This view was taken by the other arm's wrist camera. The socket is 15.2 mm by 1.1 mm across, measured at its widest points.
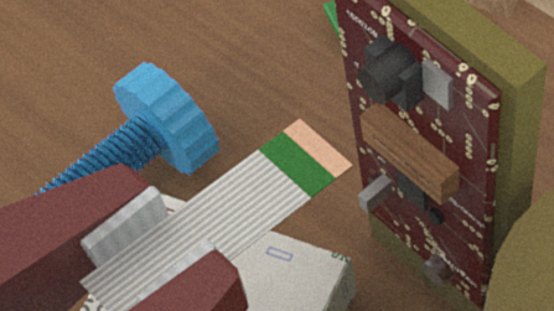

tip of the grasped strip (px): (326, 142)
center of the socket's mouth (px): (400, 160)
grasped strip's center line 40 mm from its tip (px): (149, 276)
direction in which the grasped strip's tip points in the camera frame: [0.70, -0.62, 0.34]
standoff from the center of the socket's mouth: 12 mm
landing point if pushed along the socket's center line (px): (372, 105)

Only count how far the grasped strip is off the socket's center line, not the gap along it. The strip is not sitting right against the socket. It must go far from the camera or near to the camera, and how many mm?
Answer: Far from the camera, by 7 mm.

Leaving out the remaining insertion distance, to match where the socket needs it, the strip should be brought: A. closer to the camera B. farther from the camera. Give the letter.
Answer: B

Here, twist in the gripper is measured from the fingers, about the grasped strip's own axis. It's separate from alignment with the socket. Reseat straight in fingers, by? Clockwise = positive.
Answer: +6°

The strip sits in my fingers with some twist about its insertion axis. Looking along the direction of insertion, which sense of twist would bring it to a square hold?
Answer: Clockwise

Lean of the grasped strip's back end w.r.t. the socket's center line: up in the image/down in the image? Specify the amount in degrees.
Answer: up, 1°

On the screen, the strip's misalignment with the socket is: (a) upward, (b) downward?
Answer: (a) upward

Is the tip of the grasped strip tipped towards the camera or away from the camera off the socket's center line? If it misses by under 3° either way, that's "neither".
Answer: neither

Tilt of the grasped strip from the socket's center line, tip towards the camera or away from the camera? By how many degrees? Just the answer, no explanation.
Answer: 0°
